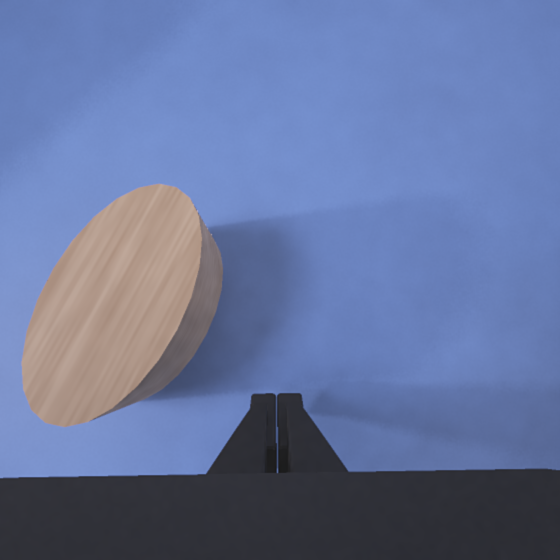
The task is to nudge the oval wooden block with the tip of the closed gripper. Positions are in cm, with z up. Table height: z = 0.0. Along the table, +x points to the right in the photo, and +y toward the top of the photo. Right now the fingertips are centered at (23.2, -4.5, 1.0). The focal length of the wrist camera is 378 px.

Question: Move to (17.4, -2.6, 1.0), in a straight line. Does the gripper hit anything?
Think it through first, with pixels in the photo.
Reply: Path of the gripper's tip: (276, 407) to (98, 346)
Height above the table: 1.0 cm to 1.0 cm
After 2.7 cm, a finger hits the oval wooden block at (173, 369).
Answer: Yes.
